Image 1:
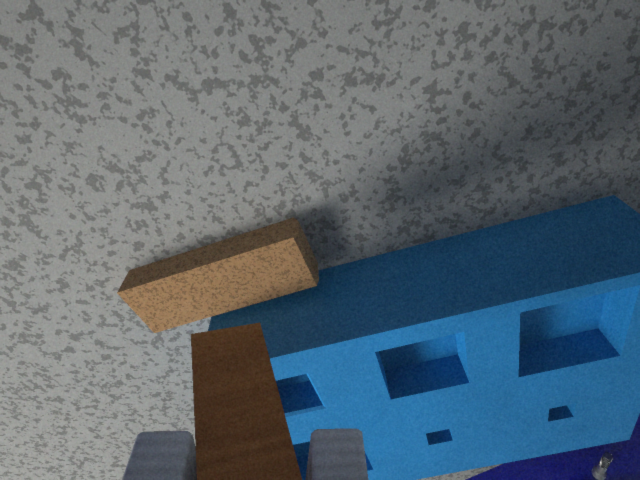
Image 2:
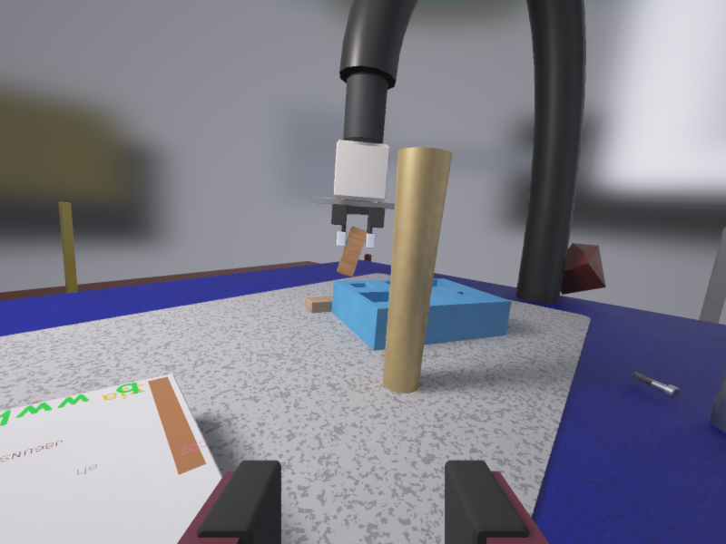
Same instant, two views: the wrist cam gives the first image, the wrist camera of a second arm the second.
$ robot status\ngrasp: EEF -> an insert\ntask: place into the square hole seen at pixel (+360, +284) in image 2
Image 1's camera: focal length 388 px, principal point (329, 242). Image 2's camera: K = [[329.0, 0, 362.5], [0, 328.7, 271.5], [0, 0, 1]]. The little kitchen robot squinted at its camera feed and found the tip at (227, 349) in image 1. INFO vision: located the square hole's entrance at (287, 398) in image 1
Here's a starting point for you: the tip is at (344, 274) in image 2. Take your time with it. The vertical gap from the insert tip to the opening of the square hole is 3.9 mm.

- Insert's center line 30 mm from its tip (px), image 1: (243, 451)
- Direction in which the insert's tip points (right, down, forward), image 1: [-0.32, -0.48, 0.81]
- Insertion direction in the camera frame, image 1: [-0.06, -0.59, 0.81]
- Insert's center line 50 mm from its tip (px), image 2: (358, 230)
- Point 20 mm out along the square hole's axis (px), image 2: (362, 265)
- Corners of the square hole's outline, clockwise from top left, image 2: (348, 282), (365, 282), (373, 286), (355, 287)
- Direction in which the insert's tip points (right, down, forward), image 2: [-0.32, 0.95, 0.04]
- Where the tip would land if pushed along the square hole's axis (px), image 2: (343, 277)
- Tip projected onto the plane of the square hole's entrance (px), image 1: (229, 338)

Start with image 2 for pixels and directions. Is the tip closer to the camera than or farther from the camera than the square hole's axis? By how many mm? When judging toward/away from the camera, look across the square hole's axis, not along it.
Farther, 29 mm

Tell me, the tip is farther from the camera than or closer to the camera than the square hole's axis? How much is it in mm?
Farther, 29 mm

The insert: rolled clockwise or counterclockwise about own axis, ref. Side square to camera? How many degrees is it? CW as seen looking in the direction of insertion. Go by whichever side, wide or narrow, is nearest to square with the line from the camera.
Hard to tell from this view: somewhere between 17 degrees clockwise and 12 degrees counterclockwise. I'd look again from closer, or from another side.

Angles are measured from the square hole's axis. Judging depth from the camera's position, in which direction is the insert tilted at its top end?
Away from the camera's position

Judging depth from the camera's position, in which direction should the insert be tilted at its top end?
Toward the camera's position

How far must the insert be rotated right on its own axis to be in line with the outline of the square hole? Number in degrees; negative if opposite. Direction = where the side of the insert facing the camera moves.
+21

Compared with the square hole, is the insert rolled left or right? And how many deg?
Left, 21 degrees

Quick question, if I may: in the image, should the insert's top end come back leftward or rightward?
It should come back 14° leftward.

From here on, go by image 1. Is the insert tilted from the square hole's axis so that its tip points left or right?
Left

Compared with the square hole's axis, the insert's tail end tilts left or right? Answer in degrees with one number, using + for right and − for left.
+14

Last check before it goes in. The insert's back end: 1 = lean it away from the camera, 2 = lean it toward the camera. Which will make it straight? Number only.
1

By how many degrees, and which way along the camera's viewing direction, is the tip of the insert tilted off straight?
8° away from the camera

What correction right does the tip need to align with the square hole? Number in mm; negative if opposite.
+19

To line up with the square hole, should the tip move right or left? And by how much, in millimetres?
Right, 19 mm
